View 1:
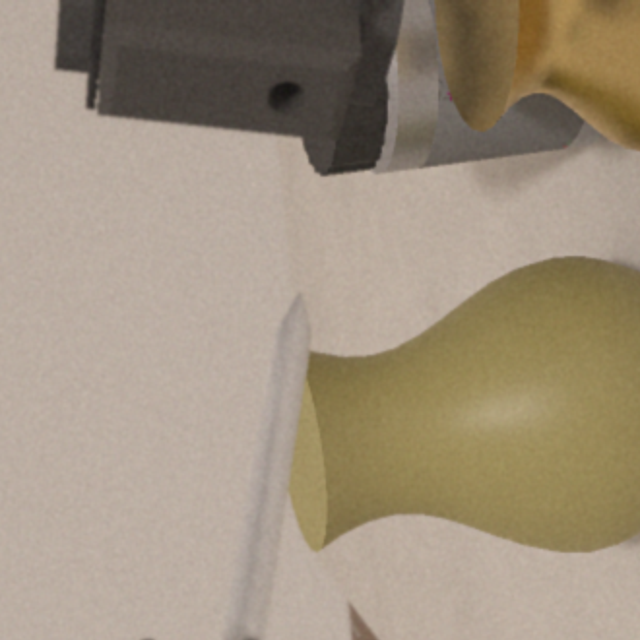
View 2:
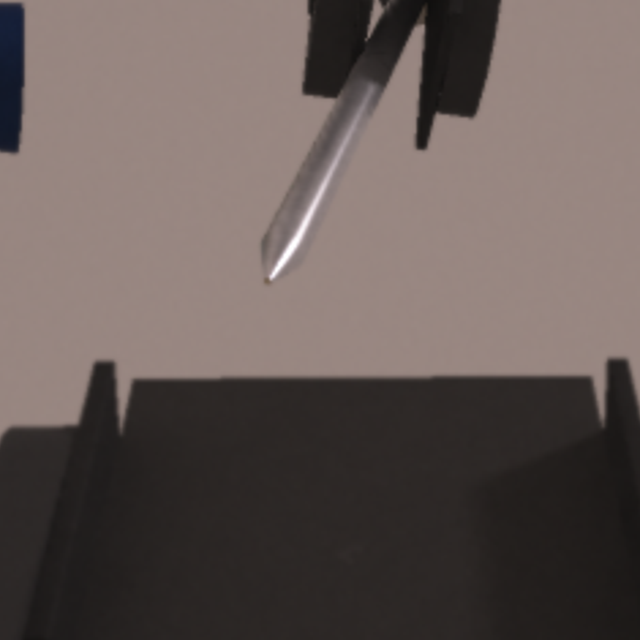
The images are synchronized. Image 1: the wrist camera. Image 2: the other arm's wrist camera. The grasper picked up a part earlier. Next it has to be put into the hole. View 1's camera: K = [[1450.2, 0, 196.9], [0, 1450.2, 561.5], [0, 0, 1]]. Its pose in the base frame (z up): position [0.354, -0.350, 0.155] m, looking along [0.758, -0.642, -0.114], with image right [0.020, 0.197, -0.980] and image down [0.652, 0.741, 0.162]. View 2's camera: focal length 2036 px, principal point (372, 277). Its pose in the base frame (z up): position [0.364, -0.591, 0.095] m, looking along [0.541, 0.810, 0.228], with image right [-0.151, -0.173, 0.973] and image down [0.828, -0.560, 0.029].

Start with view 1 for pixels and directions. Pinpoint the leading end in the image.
(300, 294)
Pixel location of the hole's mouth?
(286, 98)
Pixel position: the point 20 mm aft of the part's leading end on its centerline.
(275, 446)
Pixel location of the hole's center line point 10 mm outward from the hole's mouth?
(290, 158)
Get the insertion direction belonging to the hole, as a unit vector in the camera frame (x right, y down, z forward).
[-0.01, -0.83, 0.56]
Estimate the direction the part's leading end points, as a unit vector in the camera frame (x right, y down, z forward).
[0.16, -0.82, 0.55]
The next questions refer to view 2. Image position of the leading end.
(267, 281)
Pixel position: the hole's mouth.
(257, 447)
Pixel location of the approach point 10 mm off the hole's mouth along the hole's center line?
(265, 371)
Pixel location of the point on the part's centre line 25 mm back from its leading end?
(327, 161)
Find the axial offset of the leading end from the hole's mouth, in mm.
28.1
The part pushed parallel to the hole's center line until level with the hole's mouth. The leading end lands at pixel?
(247, 476)
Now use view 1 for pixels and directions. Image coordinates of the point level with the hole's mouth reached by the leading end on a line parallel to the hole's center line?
(289, 113)
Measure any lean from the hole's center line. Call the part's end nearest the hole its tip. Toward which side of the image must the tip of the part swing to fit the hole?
Left
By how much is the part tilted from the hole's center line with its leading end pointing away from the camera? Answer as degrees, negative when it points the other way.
+1
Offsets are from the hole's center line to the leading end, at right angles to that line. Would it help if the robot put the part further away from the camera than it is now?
No
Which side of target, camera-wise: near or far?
Far.
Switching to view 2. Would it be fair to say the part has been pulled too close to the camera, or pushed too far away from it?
pushed
